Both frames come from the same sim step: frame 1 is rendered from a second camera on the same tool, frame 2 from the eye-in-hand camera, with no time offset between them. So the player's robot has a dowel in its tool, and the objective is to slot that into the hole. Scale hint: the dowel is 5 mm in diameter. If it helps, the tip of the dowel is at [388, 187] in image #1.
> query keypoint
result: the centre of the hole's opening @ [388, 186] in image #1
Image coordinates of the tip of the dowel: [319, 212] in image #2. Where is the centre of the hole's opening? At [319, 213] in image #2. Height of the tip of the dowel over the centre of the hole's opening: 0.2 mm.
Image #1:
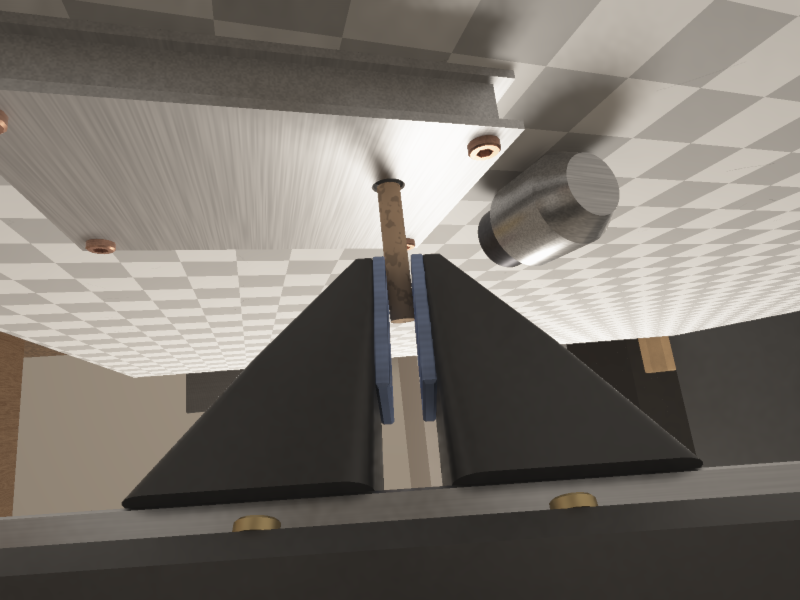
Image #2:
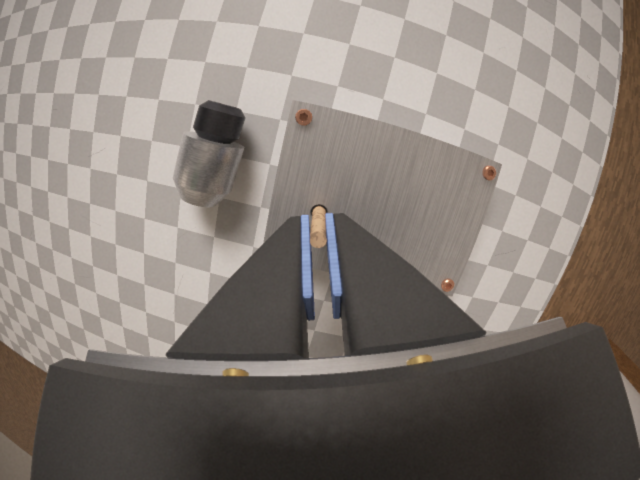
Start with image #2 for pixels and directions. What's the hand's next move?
It's lined up and straight, so push it straight in.
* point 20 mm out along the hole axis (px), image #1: [398, 276]
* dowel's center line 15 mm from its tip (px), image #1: [395, 254]
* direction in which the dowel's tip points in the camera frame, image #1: [-0.11, -0.97, 0.23]
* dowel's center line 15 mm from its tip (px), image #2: [318, 225]
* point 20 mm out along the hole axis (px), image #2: [318, 230]
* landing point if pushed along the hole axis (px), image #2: [319, 212]
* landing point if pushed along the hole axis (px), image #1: [388, 186]
